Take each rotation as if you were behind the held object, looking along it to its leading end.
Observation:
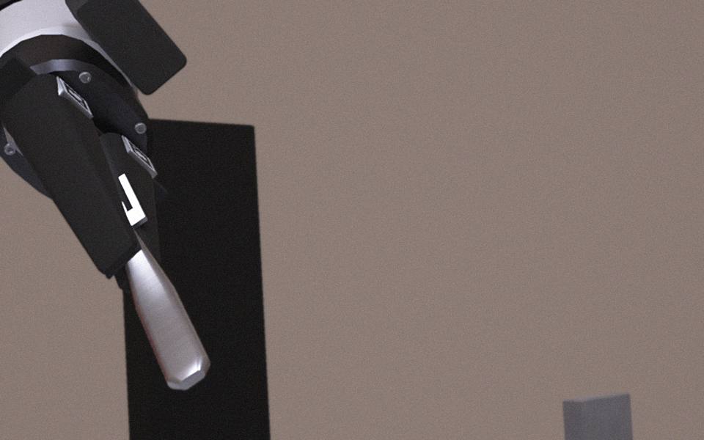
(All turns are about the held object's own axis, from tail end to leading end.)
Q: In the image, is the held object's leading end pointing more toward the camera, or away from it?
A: toward
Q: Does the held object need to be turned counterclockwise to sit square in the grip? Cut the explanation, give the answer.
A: no
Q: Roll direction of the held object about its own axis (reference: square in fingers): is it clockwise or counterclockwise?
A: counterclockwise
